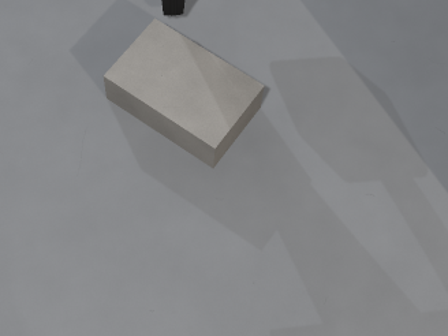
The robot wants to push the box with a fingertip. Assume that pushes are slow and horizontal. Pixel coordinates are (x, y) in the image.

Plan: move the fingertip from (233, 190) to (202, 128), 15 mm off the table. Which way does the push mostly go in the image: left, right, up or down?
up

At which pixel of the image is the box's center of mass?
(183, 92)

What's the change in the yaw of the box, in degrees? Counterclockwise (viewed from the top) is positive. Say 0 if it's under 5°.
0
